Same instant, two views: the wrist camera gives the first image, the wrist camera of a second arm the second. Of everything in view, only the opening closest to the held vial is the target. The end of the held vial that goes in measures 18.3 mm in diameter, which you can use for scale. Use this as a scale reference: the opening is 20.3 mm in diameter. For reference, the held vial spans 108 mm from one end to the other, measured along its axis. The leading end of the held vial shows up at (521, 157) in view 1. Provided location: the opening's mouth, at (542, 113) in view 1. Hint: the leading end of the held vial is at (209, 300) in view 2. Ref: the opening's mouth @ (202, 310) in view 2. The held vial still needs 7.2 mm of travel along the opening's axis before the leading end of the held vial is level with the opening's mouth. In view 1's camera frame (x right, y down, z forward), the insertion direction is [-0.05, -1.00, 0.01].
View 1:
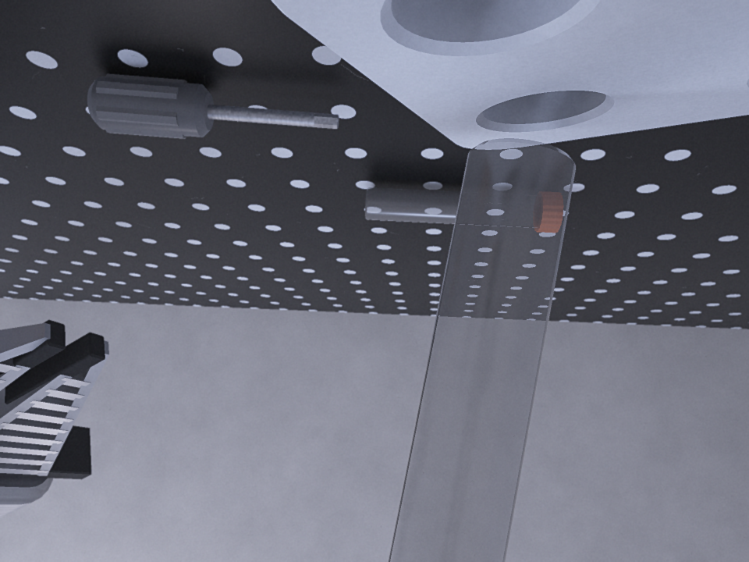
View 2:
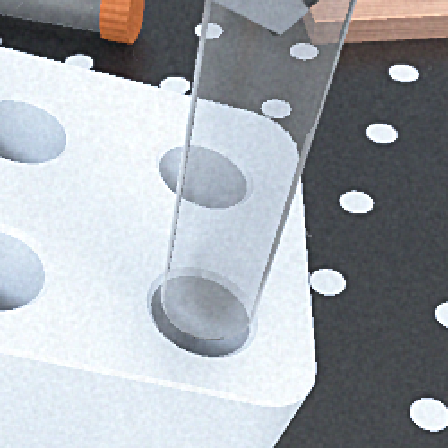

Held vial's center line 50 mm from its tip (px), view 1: (467, 446)
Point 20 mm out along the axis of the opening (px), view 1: (548, 229)
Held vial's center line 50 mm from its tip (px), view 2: (251, 120)
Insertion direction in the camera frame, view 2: [-0.28, 0.63, 0.73]
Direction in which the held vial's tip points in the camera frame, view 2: [-0.09, 0.50, 0.86]
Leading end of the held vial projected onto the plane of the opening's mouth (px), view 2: (197, 324)
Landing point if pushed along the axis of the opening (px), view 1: (519, 115)
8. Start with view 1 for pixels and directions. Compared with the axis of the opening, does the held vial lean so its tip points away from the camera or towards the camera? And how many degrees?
Away, 9°
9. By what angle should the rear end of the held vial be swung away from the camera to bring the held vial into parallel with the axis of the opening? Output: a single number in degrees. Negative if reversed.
9
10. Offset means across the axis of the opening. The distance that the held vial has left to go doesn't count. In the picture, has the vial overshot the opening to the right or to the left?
It has overshot to the left.
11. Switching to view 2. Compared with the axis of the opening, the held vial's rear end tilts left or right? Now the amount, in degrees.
Left, 6°
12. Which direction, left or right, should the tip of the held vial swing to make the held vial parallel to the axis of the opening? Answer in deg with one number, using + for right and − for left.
-6
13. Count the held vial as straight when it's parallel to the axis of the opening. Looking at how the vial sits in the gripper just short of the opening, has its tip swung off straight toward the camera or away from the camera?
Its tip has swung 14° away from the camera.
